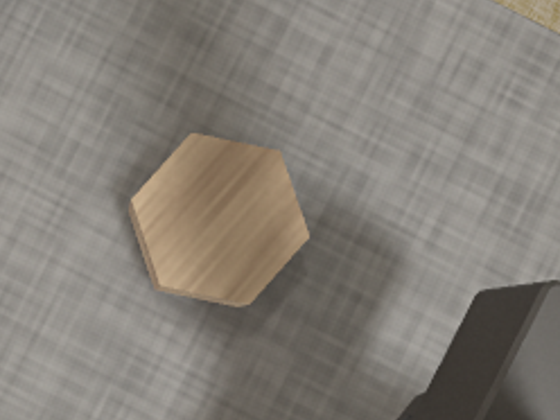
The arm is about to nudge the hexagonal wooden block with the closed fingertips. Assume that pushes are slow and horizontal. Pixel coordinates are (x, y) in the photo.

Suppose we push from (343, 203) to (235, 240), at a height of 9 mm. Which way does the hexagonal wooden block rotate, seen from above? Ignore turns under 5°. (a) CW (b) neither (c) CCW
a
